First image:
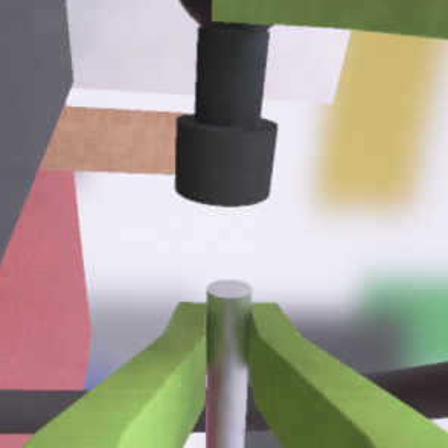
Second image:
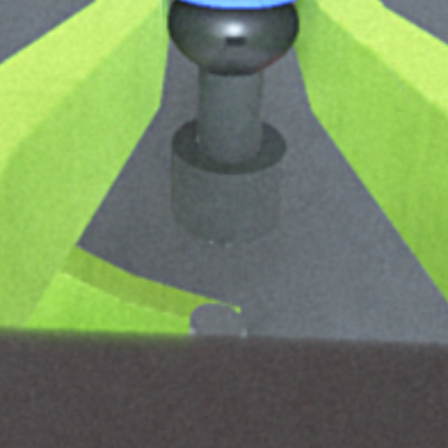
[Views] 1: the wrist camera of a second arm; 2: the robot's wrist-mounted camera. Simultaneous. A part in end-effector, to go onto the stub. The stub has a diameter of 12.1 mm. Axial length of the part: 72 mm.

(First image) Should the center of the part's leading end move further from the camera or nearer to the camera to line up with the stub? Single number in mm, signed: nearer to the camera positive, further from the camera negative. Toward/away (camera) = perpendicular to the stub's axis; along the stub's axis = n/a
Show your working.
The first image: leading end at (222, 191), stub at (229, 288)
The second image: leading end at (226, 209), stub at (217, 322)
Let g be the gap along the axis, d the offset away from the first image's camera, and s the offset to the right in the first image
s ≈ -2.3 mm
In the first image it looks 23.3 mm out along the axis: 0.91 g + 0.41 d = 23.3
In the second image it looks -1.1 mm across the axis (right is positive): 1.0 d + 0.07 s = -1.1
Solving: g = 26.0 mm, d = -0.9 mm
Final answer: -0.9
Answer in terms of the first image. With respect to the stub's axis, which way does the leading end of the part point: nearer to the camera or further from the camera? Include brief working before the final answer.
If it were straight, the part would be seen about 77° from end-on
It's seen about 73° from end-on
Its back end leans 77 - 73 = 4° nearer to the camera, so its leading end points further from the camera
Final answer: further
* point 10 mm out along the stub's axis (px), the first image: (230, 252)
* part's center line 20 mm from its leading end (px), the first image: (228, 101)
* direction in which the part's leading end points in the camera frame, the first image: [-0.05, 0.85, 0.52]
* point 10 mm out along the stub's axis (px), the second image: (222, 283)
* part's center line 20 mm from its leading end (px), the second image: (229, 123)
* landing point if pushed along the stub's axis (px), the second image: (213, 314)
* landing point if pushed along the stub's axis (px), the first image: (220, 289)
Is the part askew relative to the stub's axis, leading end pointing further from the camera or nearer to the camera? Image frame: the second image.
further
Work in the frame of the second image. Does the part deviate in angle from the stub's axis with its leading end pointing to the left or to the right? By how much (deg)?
5° right
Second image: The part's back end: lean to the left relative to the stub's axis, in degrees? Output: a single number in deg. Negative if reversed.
5
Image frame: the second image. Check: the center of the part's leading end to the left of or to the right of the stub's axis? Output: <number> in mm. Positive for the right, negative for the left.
-1.1
